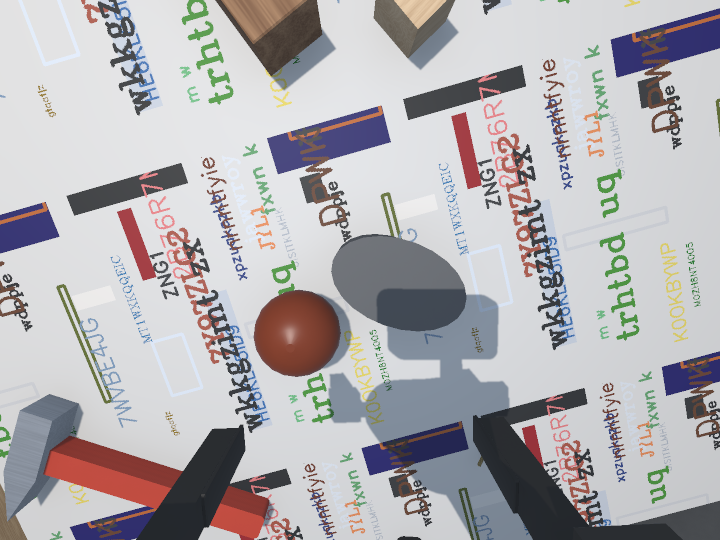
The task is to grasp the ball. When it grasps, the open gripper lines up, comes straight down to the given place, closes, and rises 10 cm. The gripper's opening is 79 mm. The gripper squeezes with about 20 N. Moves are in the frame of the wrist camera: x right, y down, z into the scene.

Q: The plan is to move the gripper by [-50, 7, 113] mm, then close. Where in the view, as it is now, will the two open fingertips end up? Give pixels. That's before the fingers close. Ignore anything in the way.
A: [229, 363] and [344, 359]

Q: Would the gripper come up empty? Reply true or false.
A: true

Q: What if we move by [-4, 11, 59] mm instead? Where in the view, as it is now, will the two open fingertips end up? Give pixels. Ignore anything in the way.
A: [275, 400] and [426, 394]
